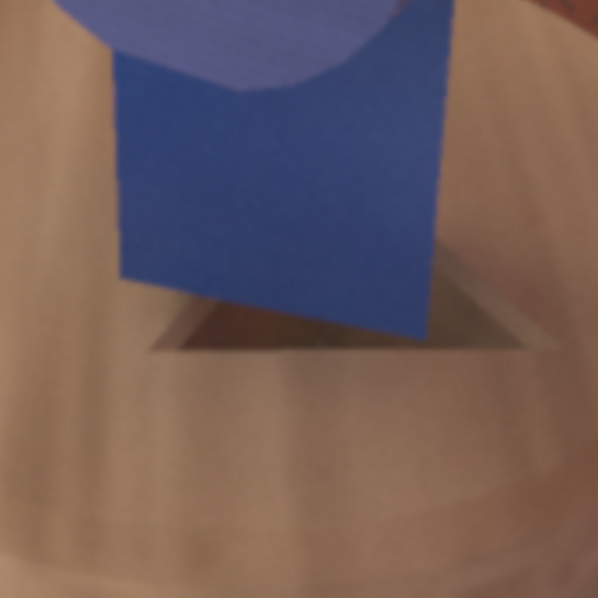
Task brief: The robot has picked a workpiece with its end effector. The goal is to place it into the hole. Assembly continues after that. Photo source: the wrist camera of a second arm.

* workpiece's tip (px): [291, 252]
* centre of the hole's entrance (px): [345, 273]
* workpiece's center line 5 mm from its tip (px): [294, 170]
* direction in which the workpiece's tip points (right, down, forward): [0.00, 0.83, 0.55]
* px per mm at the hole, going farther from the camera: 12.8
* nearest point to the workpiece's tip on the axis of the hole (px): [347, 248]
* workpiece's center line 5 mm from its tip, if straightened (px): [295, 167]
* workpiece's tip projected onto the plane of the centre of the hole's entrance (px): [290, 277]

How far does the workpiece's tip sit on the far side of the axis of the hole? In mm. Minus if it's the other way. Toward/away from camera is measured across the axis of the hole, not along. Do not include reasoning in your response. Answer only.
-0.6

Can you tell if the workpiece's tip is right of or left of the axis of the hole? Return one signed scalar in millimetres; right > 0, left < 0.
-2.7

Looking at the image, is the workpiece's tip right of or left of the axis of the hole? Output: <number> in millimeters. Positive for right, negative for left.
-2.7

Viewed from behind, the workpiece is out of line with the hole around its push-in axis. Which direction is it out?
Clockwise
